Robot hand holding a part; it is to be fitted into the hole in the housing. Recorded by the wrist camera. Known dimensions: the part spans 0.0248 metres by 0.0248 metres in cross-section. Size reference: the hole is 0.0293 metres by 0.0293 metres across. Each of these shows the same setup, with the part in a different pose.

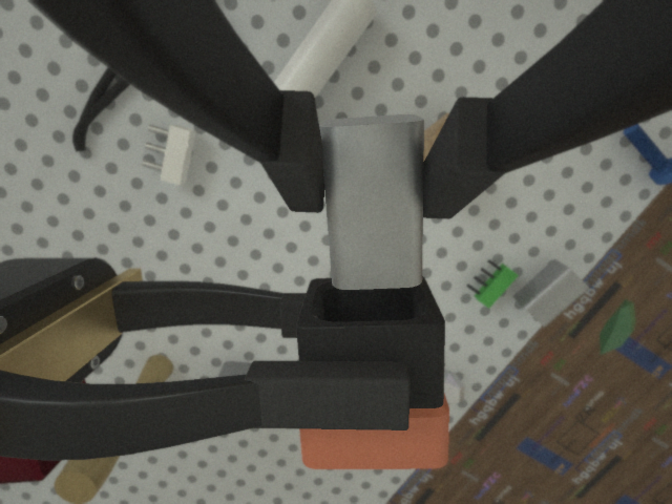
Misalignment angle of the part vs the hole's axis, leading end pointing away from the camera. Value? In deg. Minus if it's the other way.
+6
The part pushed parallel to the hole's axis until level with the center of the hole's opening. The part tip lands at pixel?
[376, 297]

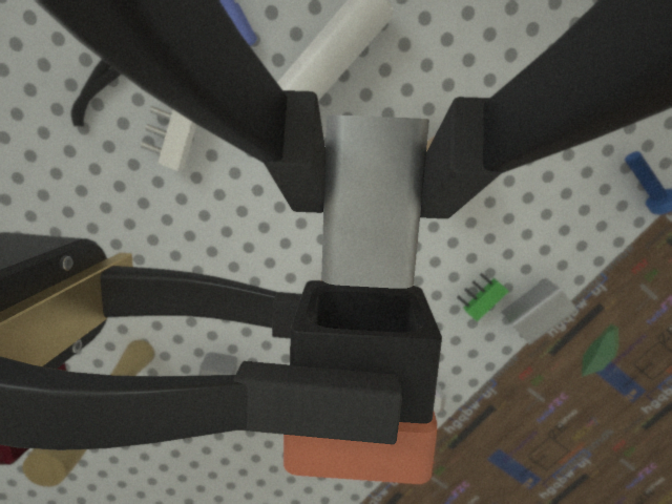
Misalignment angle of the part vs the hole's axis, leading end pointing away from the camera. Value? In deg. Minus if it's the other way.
0
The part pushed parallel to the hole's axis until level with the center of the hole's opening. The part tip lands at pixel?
[364, 305]

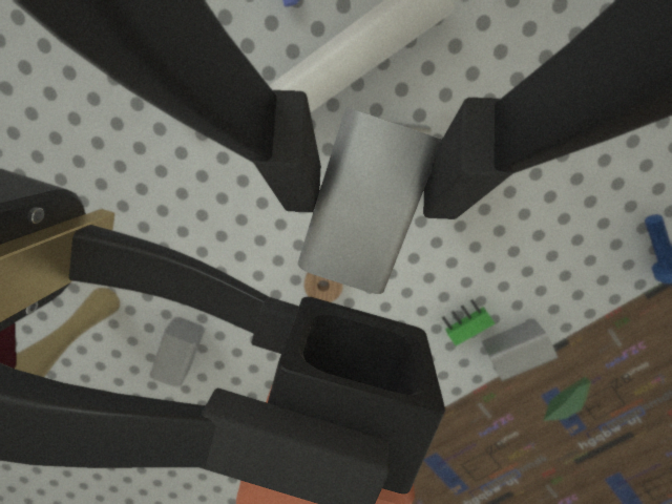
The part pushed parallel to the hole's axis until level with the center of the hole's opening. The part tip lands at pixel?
[331, 304]

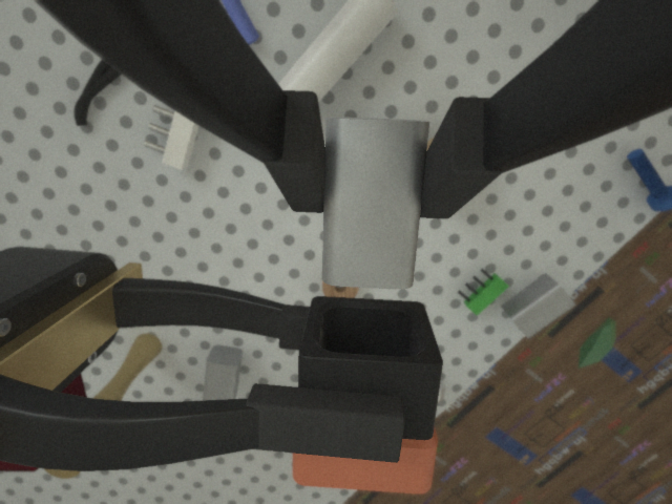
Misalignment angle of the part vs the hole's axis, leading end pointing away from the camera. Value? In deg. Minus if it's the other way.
0
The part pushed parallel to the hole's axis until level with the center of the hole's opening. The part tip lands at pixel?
[363, 326]

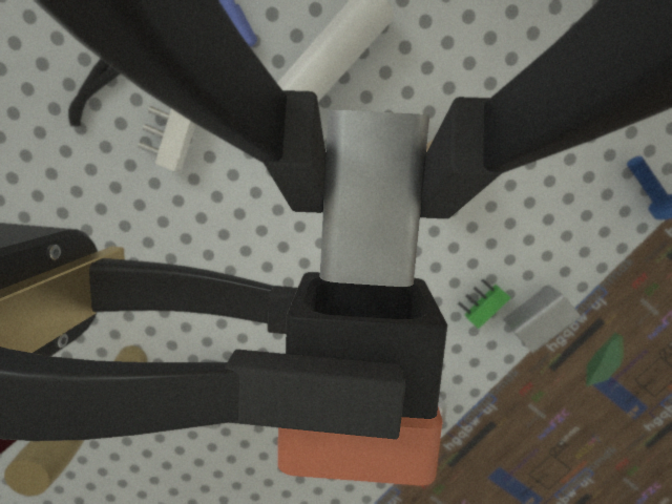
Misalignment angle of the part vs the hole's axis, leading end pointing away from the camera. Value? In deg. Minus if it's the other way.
-2
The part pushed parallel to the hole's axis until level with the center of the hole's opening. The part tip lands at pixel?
[364, 291]

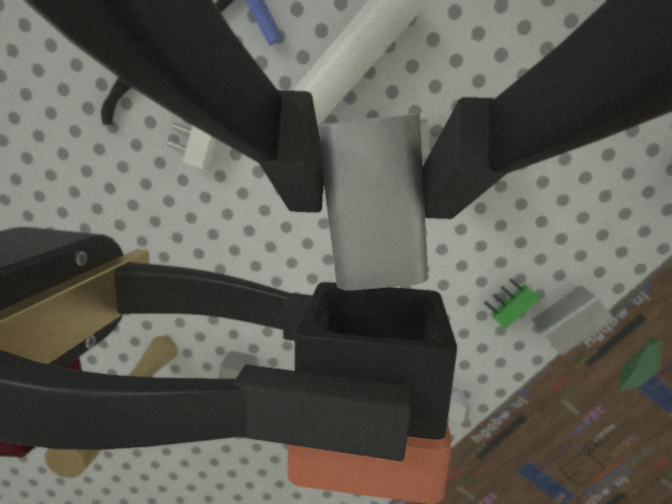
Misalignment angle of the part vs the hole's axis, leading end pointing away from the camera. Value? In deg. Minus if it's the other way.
+3
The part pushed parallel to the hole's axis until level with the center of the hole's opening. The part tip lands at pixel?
[378, 299]

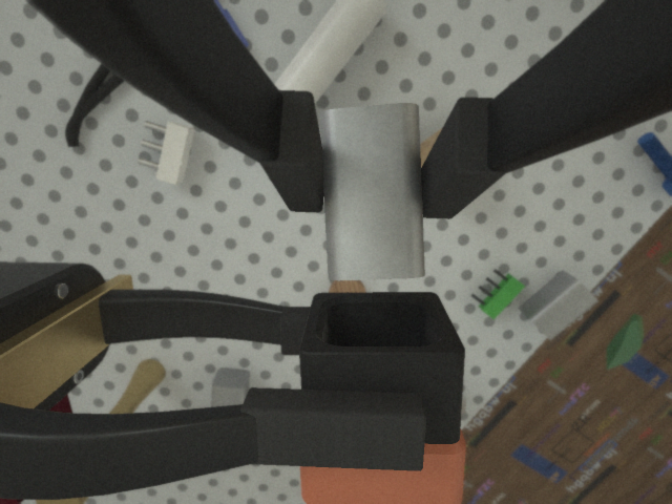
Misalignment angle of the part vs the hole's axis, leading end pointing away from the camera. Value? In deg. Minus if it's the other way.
-12
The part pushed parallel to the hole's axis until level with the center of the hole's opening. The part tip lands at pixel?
[376, 311]

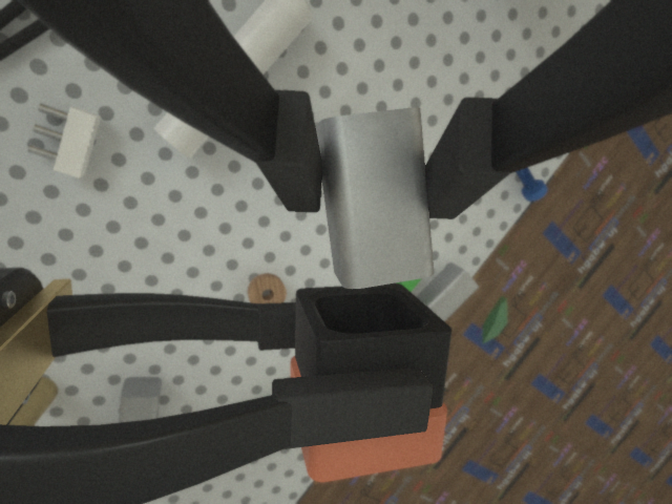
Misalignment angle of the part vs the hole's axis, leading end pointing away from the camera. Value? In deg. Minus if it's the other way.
-3
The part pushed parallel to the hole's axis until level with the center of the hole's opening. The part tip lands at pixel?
[377, 317]
